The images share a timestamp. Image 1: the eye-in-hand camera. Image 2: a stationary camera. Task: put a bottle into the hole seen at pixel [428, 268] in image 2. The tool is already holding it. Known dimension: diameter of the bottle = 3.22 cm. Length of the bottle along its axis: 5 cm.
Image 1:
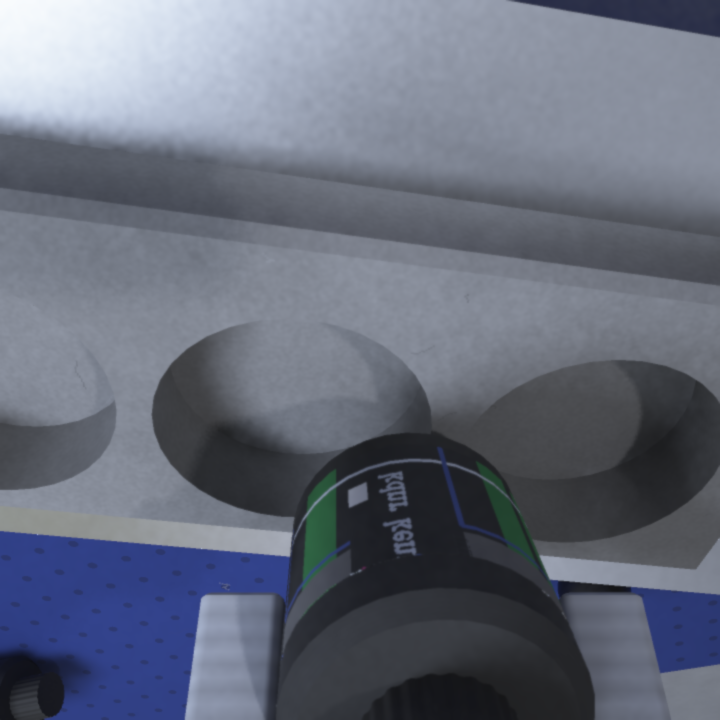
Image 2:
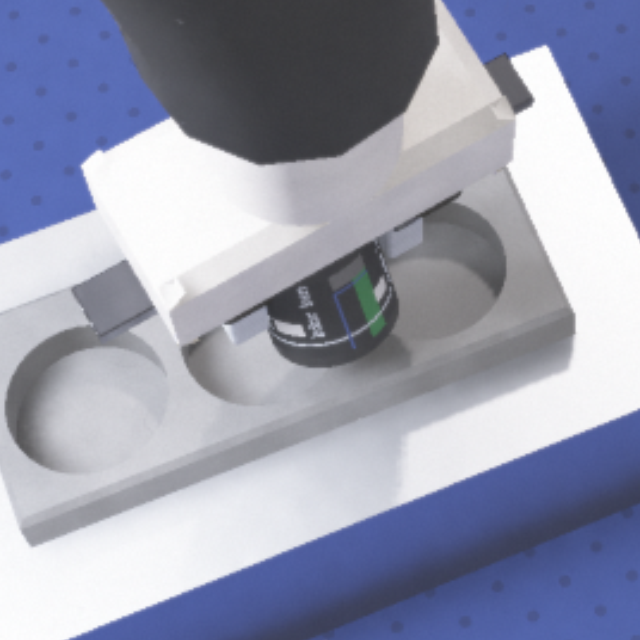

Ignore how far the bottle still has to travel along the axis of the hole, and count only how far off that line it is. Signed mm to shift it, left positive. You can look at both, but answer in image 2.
-24.7 mm

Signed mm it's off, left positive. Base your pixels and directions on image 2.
24.7 mm

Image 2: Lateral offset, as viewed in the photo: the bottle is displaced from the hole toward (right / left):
Left

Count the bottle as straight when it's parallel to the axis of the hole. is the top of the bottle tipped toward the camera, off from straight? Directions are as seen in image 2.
no

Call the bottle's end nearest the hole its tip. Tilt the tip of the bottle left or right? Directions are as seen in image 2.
Left

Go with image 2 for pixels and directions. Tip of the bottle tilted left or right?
Right

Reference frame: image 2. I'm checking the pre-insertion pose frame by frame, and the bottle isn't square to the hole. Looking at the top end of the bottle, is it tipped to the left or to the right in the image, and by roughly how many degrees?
To the left, about 5°

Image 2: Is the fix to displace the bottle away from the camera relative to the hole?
Yes

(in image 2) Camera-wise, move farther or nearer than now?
Farther
